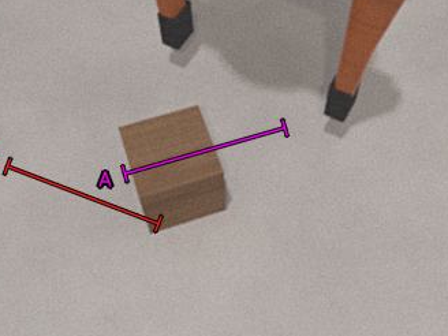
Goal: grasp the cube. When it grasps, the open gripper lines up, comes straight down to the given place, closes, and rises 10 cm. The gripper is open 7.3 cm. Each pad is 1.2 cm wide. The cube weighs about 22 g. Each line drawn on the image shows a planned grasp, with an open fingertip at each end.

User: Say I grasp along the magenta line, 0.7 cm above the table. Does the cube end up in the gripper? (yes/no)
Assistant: yes
